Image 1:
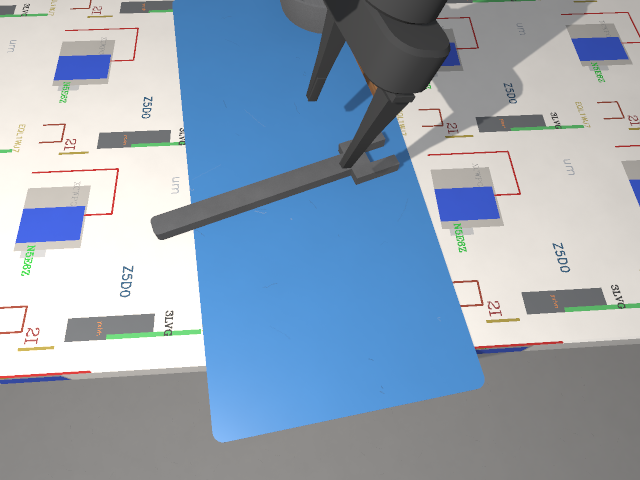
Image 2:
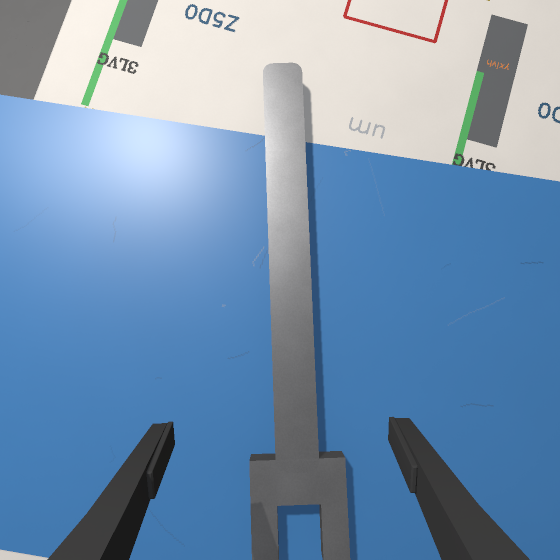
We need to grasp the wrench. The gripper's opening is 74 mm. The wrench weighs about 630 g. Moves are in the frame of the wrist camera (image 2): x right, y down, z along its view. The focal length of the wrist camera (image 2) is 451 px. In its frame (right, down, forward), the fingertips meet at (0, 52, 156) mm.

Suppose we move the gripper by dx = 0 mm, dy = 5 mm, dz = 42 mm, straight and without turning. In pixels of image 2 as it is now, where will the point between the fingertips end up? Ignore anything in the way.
(281, 409)

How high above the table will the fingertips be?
41 mm

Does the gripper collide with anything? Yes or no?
No

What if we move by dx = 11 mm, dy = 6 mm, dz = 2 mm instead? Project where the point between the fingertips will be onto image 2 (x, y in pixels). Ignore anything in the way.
(312, 446)

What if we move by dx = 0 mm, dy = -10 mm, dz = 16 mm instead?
(281, 388)

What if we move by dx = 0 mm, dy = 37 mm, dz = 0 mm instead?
(281, 537)
